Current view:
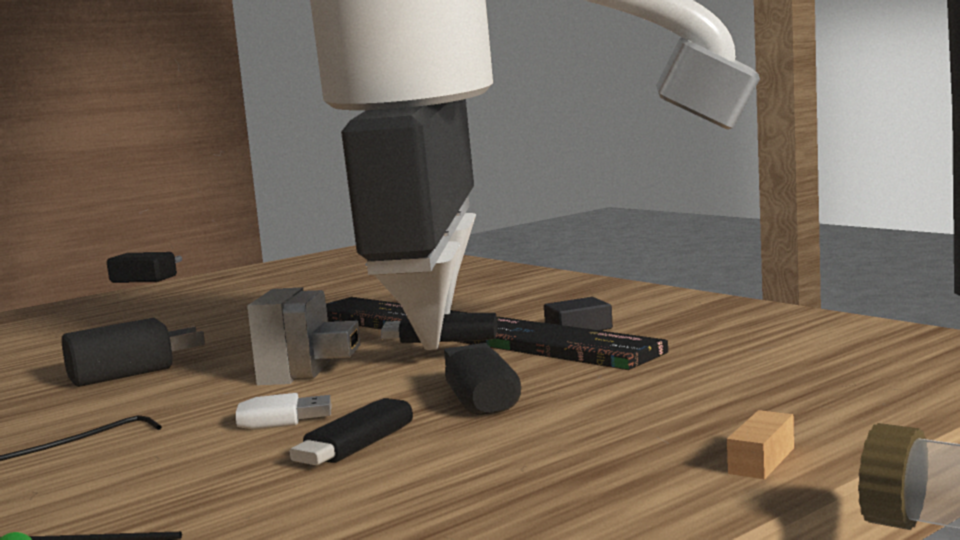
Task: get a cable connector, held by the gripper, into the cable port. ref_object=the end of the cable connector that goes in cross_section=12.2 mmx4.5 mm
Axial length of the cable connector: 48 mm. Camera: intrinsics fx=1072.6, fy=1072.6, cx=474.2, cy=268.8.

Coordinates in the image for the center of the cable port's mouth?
(354, 338)
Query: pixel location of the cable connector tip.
(383, 330)
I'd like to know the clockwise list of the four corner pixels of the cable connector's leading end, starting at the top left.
(385, 320), (387, 330), (381, 340), (380, 330)
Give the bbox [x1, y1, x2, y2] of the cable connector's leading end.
[380, 320, 387, 340]
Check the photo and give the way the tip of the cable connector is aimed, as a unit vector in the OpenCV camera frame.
[-0.99, 0.05, 0.12]
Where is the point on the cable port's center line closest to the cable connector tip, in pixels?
(378, 337)
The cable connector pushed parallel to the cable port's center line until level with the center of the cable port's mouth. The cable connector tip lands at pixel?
(360, 331)
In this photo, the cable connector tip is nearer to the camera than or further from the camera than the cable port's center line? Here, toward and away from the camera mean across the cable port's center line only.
further
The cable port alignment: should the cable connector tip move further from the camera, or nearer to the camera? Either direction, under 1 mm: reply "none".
nearer
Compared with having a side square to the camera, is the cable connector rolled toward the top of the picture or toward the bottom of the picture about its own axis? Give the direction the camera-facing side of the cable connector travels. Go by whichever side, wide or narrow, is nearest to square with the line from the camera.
down
